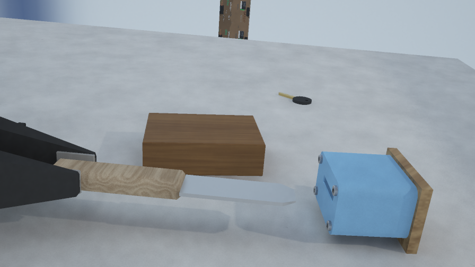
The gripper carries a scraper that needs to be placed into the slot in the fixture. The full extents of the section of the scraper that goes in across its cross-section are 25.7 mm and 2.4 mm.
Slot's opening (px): [327, 188]
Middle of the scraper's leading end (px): [294, 195]
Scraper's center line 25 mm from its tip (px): [253, 191]
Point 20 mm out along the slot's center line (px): [296, 187]
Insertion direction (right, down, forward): [1.00, 0.05, 0.04]
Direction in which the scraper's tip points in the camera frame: [1.00, 0.09, -0.02]
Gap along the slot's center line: 22.9 mm
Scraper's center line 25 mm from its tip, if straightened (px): [253, 193]
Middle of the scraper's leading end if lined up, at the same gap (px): [292, 186]
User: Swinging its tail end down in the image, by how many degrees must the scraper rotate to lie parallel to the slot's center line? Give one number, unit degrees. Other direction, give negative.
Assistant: 3
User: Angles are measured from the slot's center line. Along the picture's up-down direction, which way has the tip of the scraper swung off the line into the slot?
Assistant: Downward
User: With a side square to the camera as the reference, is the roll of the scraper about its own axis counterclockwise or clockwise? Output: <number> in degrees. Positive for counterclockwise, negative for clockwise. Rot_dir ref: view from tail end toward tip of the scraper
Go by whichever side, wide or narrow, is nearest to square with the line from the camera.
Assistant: -26
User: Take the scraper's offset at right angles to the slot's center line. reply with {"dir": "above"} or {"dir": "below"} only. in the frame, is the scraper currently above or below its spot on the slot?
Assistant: {"dir": "below"}
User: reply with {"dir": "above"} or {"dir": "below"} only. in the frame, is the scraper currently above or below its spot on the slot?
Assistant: {"dir": "below"}
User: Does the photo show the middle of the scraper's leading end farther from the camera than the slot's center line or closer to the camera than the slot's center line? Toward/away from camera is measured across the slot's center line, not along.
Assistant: Closer
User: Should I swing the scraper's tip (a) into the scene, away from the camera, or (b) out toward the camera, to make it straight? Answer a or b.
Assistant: a
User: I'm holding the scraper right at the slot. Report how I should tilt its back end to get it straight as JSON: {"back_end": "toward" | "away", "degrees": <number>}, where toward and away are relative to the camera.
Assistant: {"back_end": "toward", "degrees": 3}
